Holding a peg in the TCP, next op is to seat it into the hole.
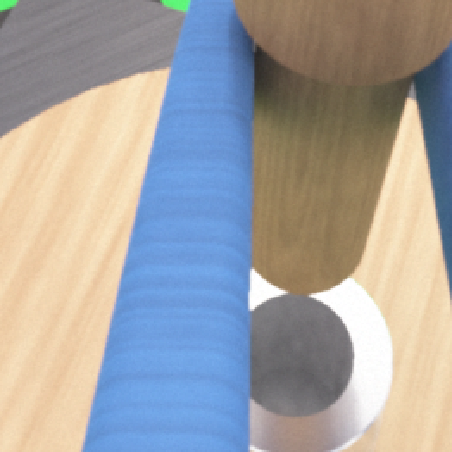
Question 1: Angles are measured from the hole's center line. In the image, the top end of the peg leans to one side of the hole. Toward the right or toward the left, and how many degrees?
Toward the right, 3°

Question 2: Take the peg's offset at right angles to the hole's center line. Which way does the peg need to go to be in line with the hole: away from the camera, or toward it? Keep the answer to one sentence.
It needs to go toward the camera.

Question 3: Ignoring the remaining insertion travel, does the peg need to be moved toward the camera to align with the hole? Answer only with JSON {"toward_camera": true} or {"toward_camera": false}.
{"toward_camera": true}

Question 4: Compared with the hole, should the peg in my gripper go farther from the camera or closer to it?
It should go closer to the camera.
